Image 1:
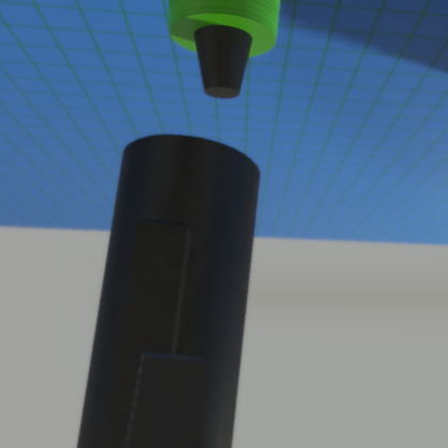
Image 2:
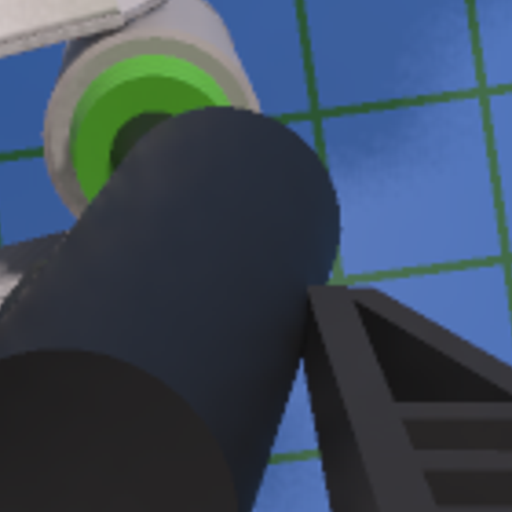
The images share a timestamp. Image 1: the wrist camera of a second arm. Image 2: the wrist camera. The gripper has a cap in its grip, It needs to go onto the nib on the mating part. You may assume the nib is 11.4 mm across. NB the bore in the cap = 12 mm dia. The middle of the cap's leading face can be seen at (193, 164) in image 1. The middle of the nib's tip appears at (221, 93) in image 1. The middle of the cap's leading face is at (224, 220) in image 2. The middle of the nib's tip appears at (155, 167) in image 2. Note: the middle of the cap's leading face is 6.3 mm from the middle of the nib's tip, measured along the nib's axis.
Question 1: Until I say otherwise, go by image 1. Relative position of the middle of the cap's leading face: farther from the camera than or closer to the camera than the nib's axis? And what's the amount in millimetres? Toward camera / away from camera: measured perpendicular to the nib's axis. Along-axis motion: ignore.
farther, 4 mm
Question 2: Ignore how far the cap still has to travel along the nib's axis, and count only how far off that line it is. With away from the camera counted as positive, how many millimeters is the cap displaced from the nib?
4 mm
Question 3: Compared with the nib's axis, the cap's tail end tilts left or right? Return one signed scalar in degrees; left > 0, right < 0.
5
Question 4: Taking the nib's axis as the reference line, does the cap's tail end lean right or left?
left
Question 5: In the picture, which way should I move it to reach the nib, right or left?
right
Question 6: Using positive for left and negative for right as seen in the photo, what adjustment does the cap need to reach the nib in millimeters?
-3 mm
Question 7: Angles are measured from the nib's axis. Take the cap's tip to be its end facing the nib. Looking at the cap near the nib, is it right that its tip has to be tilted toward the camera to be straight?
Yes
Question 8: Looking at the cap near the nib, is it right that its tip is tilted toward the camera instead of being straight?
No
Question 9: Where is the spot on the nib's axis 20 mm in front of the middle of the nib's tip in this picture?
(216, 298)
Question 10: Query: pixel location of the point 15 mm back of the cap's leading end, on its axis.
(174, 307)
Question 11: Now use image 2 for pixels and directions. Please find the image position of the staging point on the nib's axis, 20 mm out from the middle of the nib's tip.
(158, 220)
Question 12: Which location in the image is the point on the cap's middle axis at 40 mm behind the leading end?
(91, 472)
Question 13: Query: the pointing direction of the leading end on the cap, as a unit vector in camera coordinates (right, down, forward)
[0.13, -0.10, 0.99]
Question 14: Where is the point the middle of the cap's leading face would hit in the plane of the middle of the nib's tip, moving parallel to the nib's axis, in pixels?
(220, 203)
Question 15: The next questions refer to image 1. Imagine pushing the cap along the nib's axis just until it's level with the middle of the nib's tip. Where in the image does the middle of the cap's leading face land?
(194, 103)
